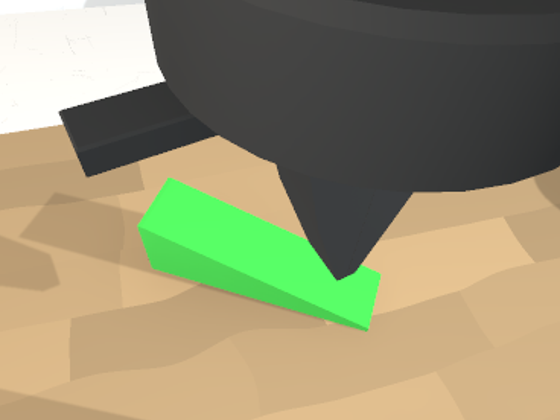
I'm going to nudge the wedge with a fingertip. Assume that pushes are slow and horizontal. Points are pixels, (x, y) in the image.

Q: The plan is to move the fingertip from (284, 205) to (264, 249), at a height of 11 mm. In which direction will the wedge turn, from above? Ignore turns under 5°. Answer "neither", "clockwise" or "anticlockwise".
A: clockwise
